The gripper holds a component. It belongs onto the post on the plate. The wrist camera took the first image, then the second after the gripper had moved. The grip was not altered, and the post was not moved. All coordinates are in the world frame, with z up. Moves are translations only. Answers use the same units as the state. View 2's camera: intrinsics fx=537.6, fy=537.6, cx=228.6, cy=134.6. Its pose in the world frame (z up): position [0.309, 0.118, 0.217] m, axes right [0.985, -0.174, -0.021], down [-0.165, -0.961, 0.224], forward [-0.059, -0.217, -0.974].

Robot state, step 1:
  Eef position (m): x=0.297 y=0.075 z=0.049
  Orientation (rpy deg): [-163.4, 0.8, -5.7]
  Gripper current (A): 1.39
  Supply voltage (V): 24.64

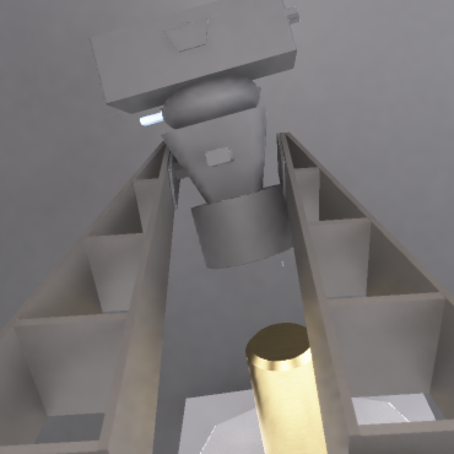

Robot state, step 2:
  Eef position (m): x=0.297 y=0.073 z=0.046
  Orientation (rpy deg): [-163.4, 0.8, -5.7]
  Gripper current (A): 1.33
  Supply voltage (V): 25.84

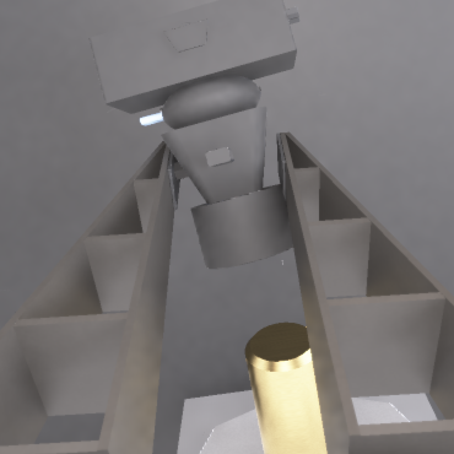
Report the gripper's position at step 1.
x=0.297 y=0.075 z=0.049

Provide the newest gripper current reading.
1.33 A

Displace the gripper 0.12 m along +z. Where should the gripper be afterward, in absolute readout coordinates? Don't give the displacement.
x=0.297 y=0.073 z=0.166
